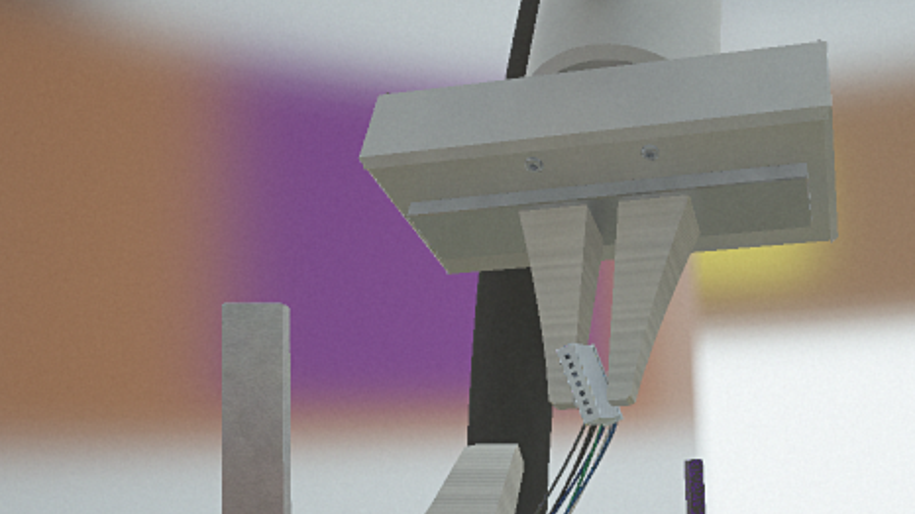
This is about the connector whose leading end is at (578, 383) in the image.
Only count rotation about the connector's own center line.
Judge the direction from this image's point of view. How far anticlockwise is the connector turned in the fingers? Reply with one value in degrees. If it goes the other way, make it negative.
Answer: 18.9
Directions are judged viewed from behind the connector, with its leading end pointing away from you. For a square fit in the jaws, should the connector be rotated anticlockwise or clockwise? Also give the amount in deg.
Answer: Anticlockwise, 18.9°
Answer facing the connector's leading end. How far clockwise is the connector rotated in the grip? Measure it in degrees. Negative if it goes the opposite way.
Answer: -18.9
